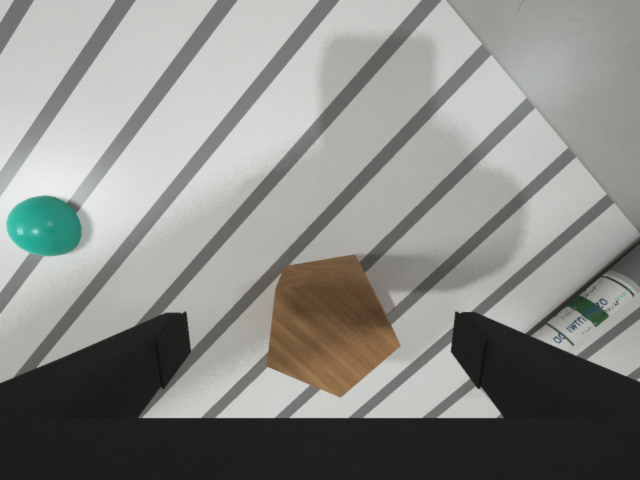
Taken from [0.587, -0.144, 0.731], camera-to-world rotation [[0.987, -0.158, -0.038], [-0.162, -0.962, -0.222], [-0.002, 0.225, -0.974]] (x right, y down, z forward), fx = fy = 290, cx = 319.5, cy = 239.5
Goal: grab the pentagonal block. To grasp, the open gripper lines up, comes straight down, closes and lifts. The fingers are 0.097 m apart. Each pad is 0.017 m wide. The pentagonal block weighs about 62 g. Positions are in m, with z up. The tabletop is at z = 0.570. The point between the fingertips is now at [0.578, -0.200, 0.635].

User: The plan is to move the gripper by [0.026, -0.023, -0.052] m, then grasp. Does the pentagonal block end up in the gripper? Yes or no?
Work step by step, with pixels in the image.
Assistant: Open fingertips: [287, 311] and [461, 311]
Their height above the table: 0.013 m
Way in: a finger hits the pentagonal block at [281, 346].
Answer: No

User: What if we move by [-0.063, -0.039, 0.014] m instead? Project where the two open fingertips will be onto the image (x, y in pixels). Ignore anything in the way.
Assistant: [29, 473] and [298, 474]

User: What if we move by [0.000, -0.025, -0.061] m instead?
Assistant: [245, 314] and [409, 314]
